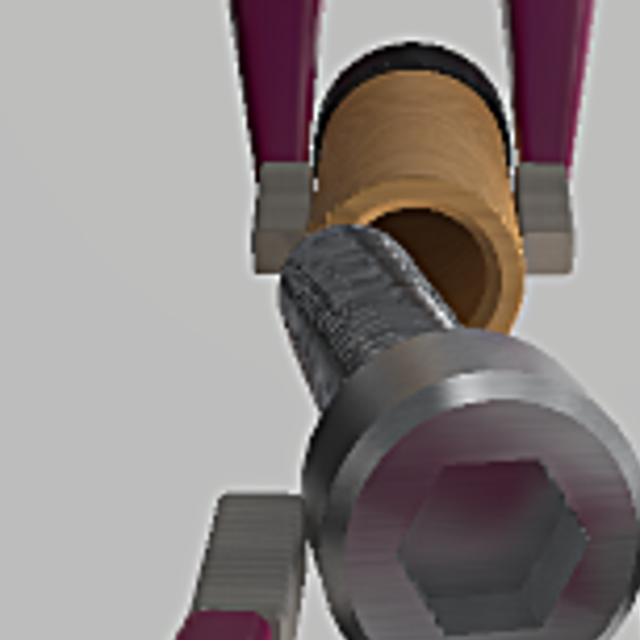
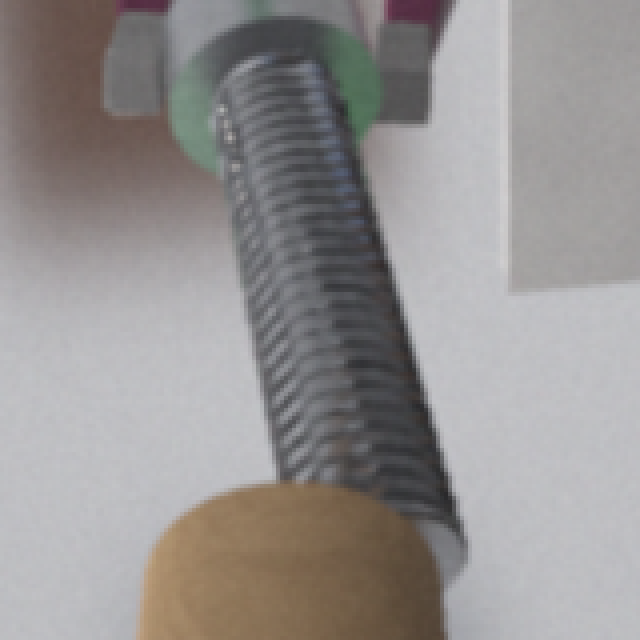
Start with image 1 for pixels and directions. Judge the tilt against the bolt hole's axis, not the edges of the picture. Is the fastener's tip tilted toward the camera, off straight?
No.
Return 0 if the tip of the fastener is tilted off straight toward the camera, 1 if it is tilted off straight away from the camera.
1
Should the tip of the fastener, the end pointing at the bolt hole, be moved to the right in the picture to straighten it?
Yes
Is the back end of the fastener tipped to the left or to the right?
right
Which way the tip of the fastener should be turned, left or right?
It should be turned to the right.
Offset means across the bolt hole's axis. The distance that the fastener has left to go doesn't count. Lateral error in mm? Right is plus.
-10 mm
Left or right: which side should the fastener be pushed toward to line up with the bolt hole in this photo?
right
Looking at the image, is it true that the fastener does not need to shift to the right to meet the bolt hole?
No
